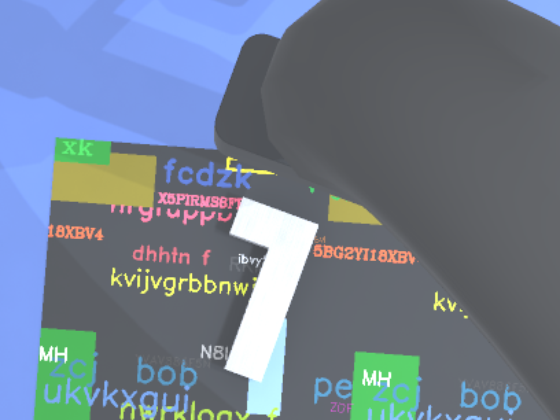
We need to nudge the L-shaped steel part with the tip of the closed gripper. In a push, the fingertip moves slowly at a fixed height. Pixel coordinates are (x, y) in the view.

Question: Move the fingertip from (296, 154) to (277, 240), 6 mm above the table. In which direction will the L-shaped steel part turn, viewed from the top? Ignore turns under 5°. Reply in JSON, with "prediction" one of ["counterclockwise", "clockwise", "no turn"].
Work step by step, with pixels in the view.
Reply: In the view, it goes mostly down.
The center of mass is at (268, 282).
The push's line passes through the center of mass.
Pushing down, through the center of mass, slides it with almost no turn.
Answer: {"prediction": "no turn"}
